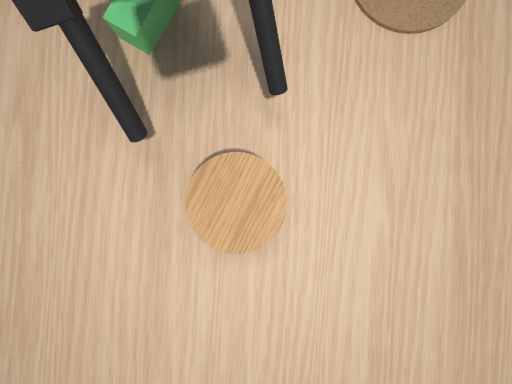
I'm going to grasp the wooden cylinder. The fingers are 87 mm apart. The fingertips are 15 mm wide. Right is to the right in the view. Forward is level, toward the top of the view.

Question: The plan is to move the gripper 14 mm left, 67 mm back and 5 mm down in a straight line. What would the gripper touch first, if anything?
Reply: The wooden cylinder
